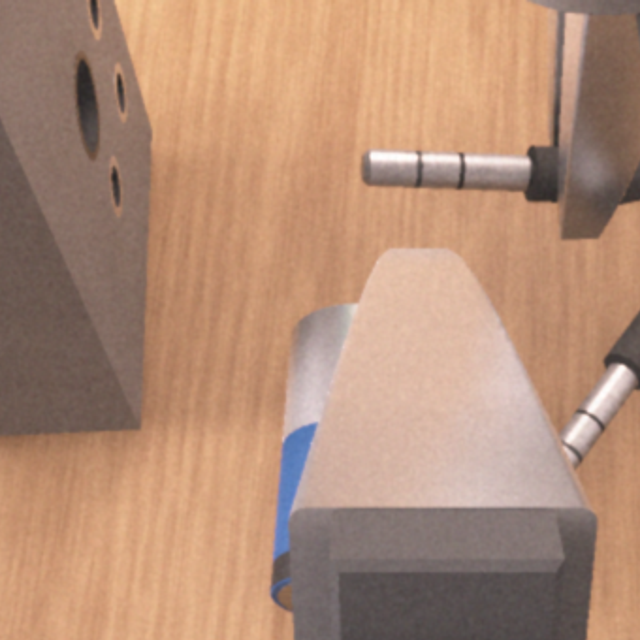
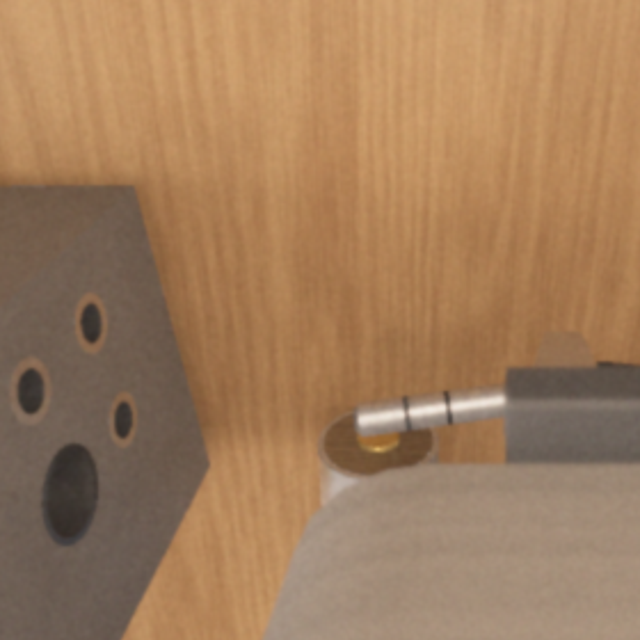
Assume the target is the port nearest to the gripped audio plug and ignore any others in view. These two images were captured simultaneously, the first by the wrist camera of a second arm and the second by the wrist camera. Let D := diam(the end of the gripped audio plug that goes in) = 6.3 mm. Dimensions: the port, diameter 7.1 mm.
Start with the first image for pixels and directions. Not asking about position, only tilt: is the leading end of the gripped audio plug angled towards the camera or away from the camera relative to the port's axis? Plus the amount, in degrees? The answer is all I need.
9° towards

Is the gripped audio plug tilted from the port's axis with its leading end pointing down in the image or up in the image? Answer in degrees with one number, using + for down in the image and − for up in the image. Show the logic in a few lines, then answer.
Leading end at (362, 167)
30 mm back along its center line: (530, 173)
If it were straight, that would be at (536, 159)
The difference has a component of 14.2 px down in the image
At about 5.92 px/mm, that's 14.2 / 5.92 = 2.4 mm
Its tail end leans asin(2.4 / 30) = 5° that way, so its leading end points up in the image
So: -5

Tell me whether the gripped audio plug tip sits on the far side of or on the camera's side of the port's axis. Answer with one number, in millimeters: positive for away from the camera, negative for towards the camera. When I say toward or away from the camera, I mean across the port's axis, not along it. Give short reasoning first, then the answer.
The first image: leading end at (362, 167), port at (115, 186)
The second image: leading end at (355, 420), port at (123, 419)
Let g be the gap along the axis, d the offset away from the first image's camera, and s the offset downward in the first image
s ≈ -1.3 mm
In the first image it looks 42.0 mm out along the axis: 0.98 g + 0.2 d = 42.0
In the second image it looks 0.1 mm across the axis (down is positive): -0.96 d + 0.27 s = 0.1
Solving: g = 43.0 mm, d = -0.5 mm
So: -0.5
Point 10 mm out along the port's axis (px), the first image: (173, 184)
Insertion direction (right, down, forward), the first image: [-1.00, 0.05, 0.00]
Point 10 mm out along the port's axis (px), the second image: (177, 419)
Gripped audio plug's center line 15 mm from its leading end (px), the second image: (437, 409)
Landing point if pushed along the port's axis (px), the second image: (119, 420)
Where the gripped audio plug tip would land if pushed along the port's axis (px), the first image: (114, 178)

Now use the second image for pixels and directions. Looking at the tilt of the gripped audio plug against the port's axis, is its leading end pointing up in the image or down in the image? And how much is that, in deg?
8° down

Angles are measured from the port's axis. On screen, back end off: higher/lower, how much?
Higher, 8°

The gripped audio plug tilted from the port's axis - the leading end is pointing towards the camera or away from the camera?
Towards
